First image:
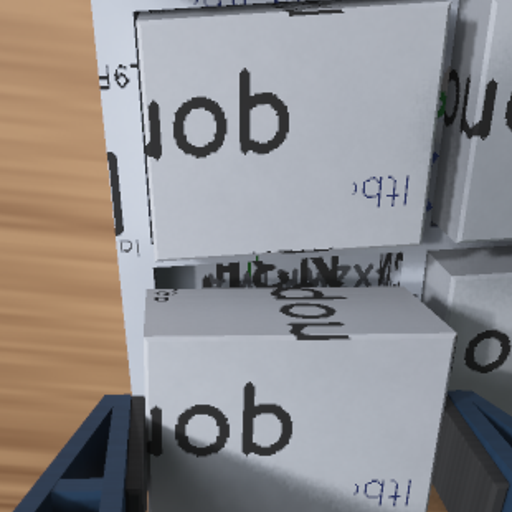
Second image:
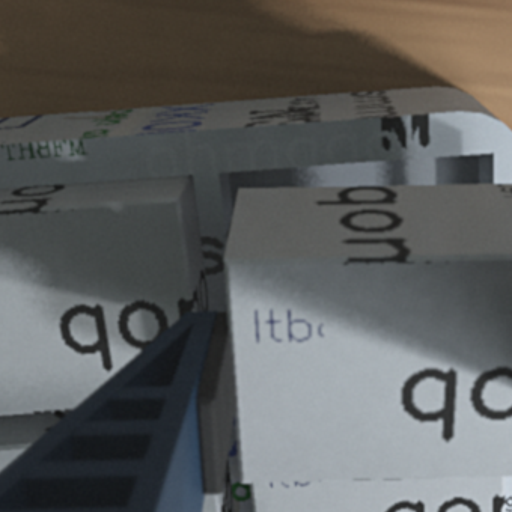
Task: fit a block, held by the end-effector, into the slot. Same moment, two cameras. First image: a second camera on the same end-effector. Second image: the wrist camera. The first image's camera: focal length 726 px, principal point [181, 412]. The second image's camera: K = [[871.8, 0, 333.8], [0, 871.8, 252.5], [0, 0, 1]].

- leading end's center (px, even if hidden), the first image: [270, 381]
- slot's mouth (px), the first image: [276, 349]
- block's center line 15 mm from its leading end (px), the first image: [283, 420]
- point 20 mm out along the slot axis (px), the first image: [294, 406]
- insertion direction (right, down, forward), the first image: [-0.03, -0.52, 0.85]
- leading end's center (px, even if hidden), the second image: [384, 287]
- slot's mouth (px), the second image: [362, 266]
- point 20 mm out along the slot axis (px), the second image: [370, 315]
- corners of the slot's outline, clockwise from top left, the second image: [218, 172], [493, 152], [495, 353], [241, 372]
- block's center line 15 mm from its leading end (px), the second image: [392, 340]
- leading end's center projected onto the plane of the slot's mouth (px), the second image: [378, 263]
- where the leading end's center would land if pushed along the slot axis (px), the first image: [262, 352]
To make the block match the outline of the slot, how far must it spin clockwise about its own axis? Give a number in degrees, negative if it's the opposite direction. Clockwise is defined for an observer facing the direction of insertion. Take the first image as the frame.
-3
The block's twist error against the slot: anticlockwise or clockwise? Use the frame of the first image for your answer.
The twist error is clockwise.
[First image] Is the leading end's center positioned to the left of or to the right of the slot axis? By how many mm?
2.6 mm left
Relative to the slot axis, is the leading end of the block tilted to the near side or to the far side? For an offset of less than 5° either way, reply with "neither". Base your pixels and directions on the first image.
far side
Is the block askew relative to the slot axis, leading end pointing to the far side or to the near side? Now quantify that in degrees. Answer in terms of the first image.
6° to the far side
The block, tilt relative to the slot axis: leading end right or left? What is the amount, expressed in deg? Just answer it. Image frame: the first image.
2° left
